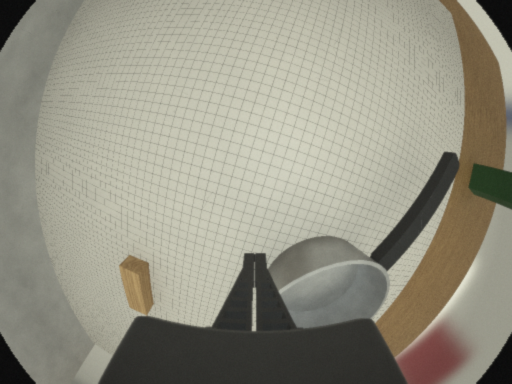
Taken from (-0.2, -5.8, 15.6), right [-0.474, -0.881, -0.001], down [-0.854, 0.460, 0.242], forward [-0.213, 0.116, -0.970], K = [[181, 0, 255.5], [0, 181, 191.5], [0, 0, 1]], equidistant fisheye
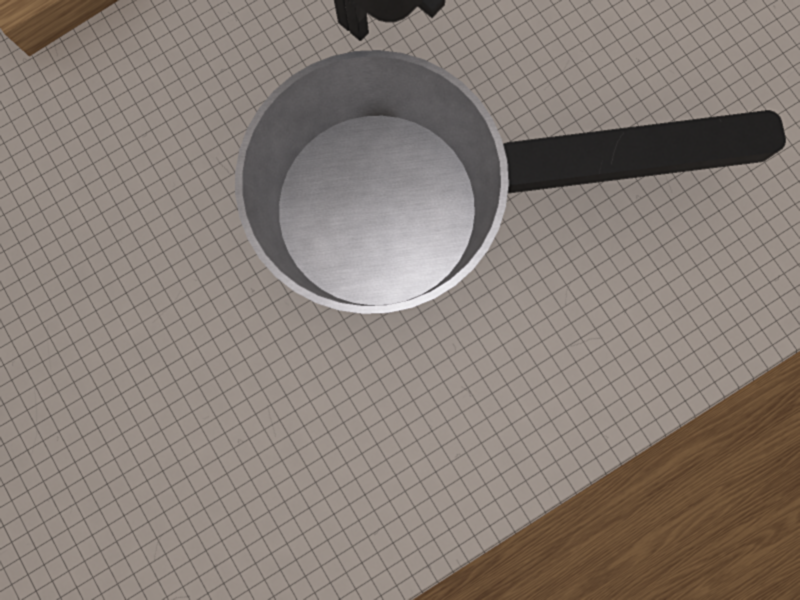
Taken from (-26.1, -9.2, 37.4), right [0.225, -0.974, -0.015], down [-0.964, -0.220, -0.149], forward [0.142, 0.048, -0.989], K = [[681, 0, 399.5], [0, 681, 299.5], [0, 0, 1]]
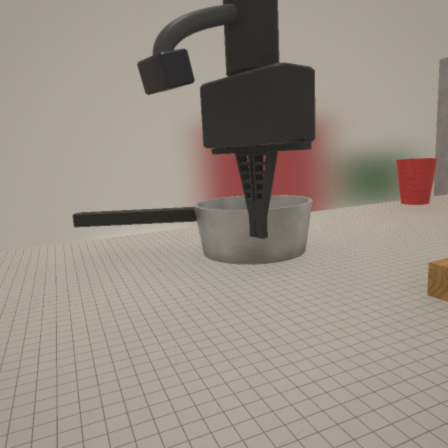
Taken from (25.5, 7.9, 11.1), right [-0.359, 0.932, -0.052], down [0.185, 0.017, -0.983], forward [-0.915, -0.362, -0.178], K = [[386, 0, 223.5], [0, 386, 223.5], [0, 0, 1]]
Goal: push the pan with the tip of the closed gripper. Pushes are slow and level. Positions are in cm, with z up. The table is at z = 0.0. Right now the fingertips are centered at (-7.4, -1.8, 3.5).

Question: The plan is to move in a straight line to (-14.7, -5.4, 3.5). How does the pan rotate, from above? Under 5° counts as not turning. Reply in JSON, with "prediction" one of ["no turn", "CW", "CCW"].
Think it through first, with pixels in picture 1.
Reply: The push goes from (254, 256) to (323, 292).
In picture 1, it goes mostly right.
The center of mass is at (326, 286). Projected to the push's height, it's at (330, 295).
The push's line passes through the center of mass.
Pushing right, through the center of mass, slides it with almost no turn.
Answer: {"prediction": "no turn"}

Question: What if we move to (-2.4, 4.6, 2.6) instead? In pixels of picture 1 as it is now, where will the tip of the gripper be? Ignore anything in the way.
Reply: (163, 231)

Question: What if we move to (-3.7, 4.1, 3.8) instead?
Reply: (170, 247)
